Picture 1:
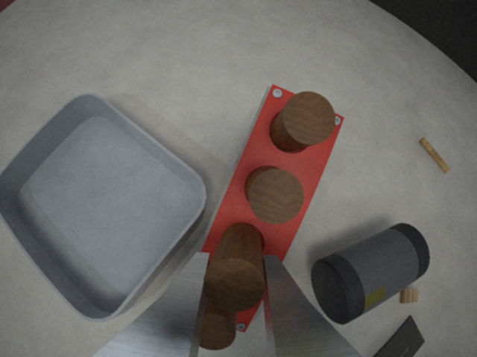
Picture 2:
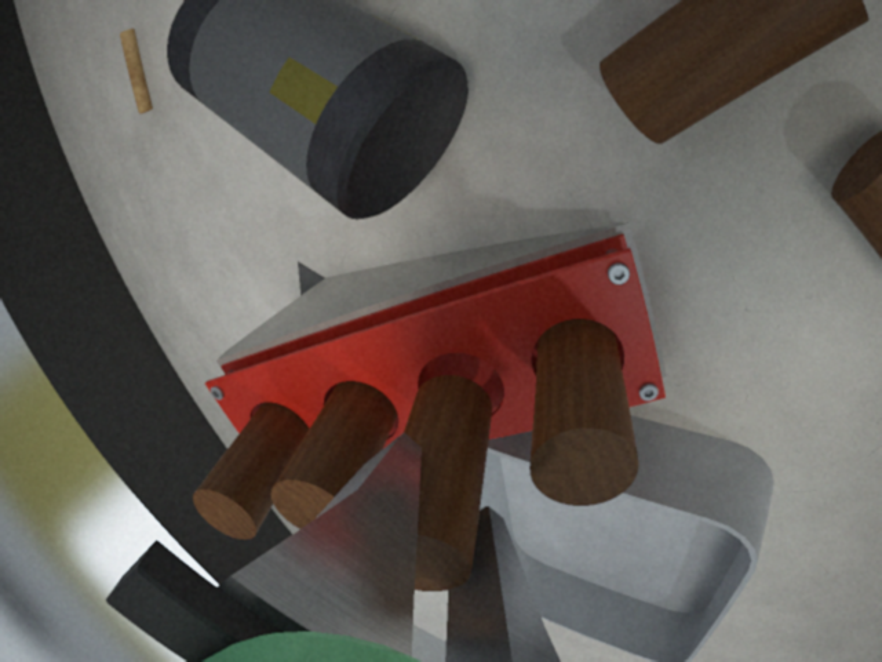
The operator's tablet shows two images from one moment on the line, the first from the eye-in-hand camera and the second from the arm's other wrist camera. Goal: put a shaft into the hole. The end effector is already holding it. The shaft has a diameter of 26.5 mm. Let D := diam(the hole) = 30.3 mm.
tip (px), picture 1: [240, 242]
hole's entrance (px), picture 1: [242, 244]
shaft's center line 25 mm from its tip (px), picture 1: [238, 256]
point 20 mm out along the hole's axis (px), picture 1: [242, 253]
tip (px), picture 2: [453, 407]
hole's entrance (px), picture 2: [460, 390]
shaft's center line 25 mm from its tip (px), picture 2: [441, 459]
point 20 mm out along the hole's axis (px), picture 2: [449, 427]
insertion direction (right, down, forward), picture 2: [0.20, -0.48, 0.85]
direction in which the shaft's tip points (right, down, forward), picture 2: [0.16, -0.49, 0.85]
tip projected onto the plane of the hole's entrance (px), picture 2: [456, 396]
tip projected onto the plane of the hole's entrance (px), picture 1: [240, 240]
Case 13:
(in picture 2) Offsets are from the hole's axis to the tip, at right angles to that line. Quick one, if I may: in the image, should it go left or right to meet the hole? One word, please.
right
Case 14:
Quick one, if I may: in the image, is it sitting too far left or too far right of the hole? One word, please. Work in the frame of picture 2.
left
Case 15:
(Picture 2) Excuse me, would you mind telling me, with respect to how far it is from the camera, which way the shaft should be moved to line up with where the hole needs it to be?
Nearer the camera
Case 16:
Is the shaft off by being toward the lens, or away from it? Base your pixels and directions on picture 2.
Away from the lens, 3.1 mm.
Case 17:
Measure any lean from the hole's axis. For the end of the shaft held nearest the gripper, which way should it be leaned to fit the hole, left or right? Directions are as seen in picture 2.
left
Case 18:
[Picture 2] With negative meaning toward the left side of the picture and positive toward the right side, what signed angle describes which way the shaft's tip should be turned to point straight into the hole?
+2°
